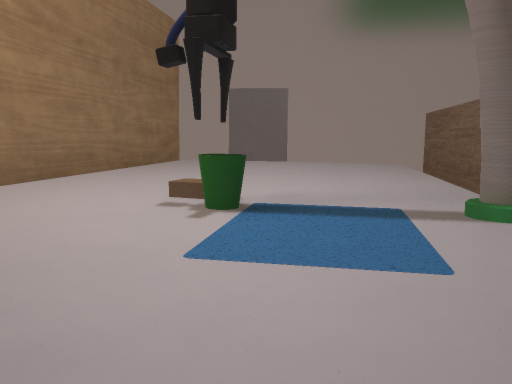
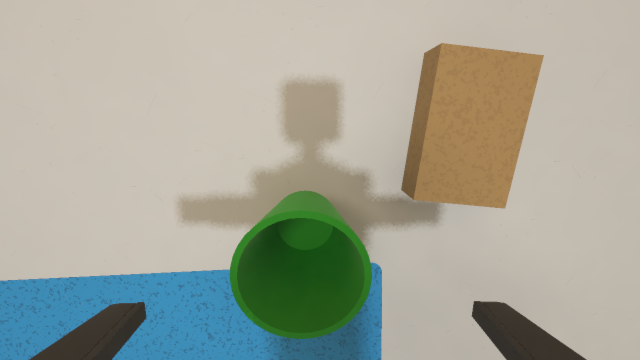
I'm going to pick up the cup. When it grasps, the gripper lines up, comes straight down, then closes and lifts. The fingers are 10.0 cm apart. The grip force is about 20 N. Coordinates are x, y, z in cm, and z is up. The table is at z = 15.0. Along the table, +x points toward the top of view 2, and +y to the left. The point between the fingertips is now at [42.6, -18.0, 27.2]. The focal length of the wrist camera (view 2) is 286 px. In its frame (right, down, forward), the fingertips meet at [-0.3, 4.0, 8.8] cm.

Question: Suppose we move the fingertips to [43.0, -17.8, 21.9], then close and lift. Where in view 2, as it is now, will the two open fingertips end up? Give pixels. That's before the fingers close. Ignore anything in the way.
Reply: [204, 229] and [410, 229]

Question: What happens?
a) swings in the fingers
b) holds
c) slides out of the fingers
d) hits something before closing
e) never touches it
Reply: c

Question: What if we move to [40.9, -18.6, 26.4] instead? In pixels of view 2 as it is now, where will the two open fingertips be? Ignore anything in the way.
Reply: [184, 334] and [470, 332]

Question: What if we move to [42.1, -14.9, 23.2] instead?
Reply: [129, 259] and [355, 259]
